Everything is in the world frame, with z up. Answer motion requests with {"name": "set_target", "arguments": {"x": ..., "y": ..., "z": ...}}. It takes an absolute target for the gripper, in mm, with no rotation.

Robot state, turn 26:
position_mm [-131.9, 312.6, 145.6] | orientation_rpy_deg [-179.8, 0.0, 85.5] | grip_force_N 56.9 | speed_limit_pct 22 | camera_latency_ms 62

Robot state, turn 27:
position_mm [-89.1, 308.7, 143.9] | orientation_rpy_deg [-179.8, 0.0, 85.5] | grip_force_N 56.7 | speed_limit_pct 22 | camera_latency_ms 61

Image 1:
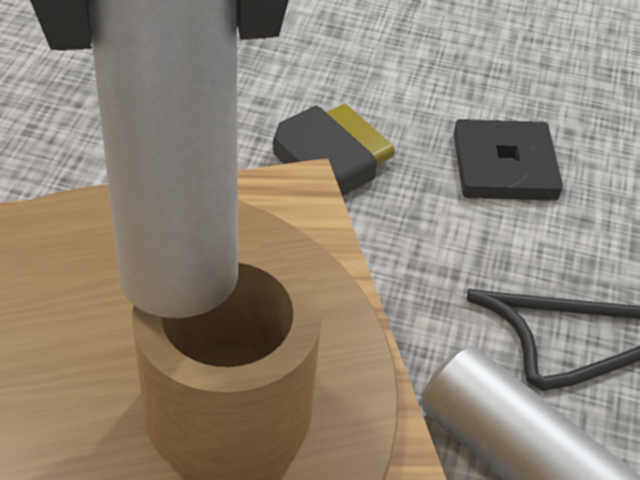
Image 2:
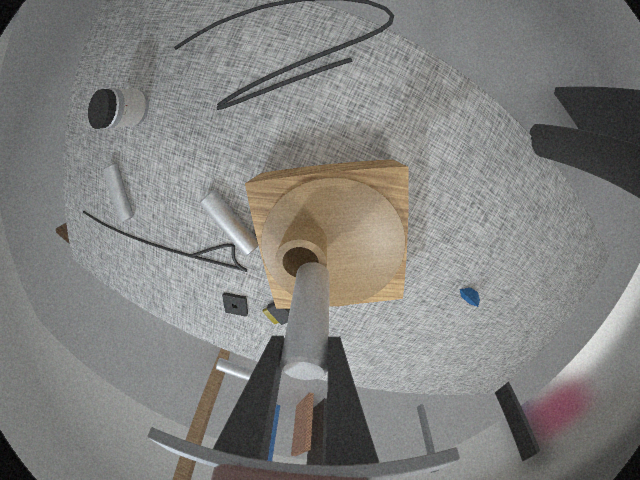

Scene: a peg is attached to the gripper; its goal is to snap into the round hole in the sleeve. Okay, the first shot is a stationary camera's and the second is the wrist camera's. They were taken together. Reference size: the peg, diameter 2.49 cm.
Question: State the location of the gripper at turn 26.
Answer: [-131.9, 312.6, 145.6]
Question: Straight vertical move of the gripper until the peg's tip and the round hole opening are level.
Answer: {"name": "set_target", "arguments": {"x": -89.1, "y": 308.7, "z": 142.9}}
